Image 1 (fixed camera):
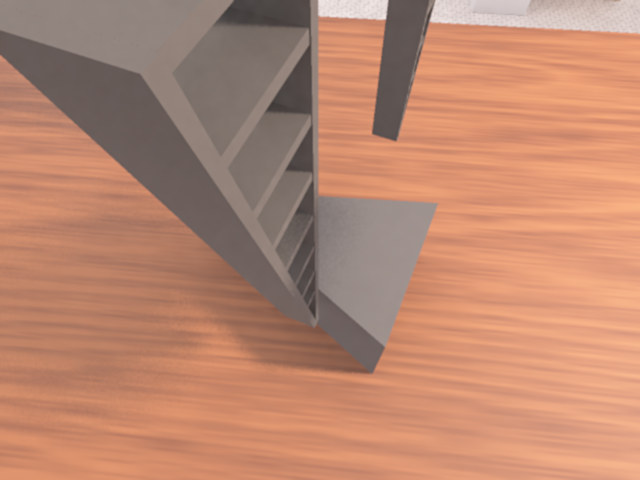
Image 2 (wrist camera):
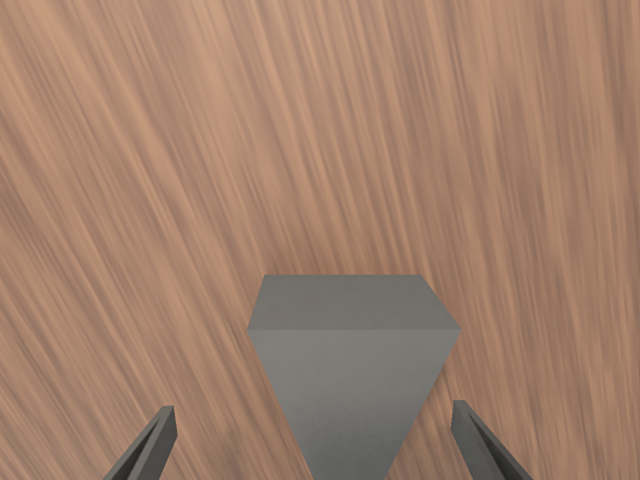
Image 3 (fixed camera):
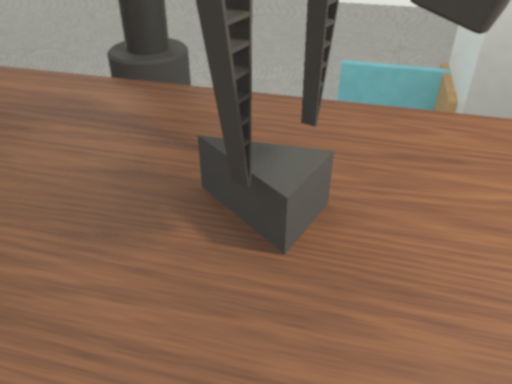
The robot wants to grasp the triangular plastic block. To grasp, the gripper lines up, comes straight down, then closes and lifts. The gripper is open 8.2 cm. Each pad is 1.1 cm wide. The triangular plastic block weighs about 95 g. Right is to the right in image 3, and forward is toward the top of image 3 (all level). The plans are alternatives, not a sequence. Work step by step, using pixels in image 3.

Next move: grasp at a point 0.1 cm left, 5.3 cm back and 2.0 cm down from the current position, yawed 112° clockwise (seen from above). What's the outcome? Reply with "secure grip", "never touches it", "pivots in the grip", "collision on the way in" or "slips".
Open fingertips: (238, 194) and (332, 272)
Their height above the table: 2.2 cm
Way in: a finger hits the triangular plastic block at (245, 165).
Answer: collision on the way in

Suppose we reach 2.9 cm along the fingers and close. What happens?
Open fingertips: (243, 222) and (305, 161)
Their height above the table: 1.3 cm
Way in: clear.
The fingers overlap it by 2.9 cm from their tips.
Width at the pads: 4.2 cm
Once gripped, the pads press on it about 20° from head-on.
Weight: about 95 g
Center of mass: (270, 187), 0.1 cm horizontally from the middle of where it's gripped
The pads can hold that.
Answer: It's held firmly, and lifts cleanly.

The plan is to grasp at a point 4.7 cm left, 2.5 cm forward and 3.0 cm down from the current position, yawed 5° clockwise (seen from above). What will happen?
Open fingertips: (166, 196) and (244, 146)
Their height above the table: 1.2 cm
Way in: clear.
The fingers overlap it by 3.0 cm from their tips.
Width at the pads: 0.4 cm
Once gripped, the pads press on it about 20° from head-on.
Weight: about 95 g
Center of mass: (270, 187), 5.3 cm horizontally from the middle of where it's gripped
The pads can hold that.
Answer: It's held firmly, and lifts cleanly.

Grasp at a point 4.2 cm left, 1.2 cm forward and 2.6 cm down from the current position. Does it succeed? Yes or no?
Open fingertips: (175, 206) and (247, 149)
Their height above the table: 1.5 cm
Way in: clear.
The fingers overlap it by 2.6 cm from their tips.
Width at the pads: 1.3 cm
Once gripped, the pads press on it about 20° from head-on.
Weight: about 95 g
Center of mass: (270, 187), 4.2 cm horizontally from the middle of where it's gripped
The pads can hold that.
Answer: Yes

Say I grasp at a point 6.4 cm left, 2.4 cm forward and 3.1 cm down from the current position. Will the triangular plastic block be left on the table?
Open fingertips: (144, 200) and (218, 146)
Their height above the table: 1.1 cm
Way in: clear.
Between the pads: nothing. They close 0.6 cm to the side of it.
Answer: Yes.

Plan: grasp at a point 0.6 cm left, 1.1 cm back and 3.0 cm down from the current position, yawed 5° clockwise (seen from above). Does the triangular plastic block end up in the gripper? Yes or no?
Open fingertips: (228, 233) and (303, 172)
Their height above the table: 1.2 cm
Way in: clear.
The fingers overlap it by 3.0 cm from their tips.
Width at the pads: 4.3 cm
Once gripped, the pads press on it about 20° from head-on.
Weight: about 95 g
Center of mass: (270, 187), 0.1 cm horizontally from the middle of where it's gripped
The pads can hold that.
Answer: Yes

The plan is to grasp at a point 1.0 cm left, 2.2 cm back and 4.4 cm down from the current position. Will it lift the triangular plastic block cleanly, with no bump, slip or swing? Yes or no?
Open fingertips: (225, 266) and (292, 195)
Their height above the table: -0.2 cm
Way in: a finger hits the table at (231, 269).
Answer: No

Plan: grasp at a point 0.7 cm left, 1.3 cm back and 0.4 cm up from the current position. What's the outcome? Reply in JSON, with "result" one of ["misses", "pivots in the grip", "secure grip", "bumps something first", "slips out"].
Open fingertips: (230, 189) and (300, 128)
Their height above the table: 4.6 cm
Way in: clear.
Between the pads: nothing. They close 0.4 cm short of it.
Answer: {"result": "misses"}
